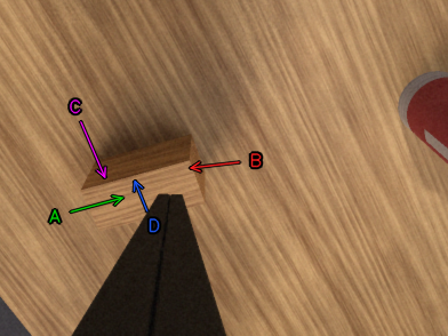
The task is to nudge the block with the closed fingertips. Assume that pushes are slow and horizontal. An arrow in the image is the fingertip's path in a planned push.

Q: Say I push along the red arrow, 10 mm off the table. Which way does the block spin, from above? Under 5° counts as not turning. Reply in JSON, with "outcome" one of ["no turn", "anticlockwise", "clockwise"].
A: {"outcome": "no turn"}
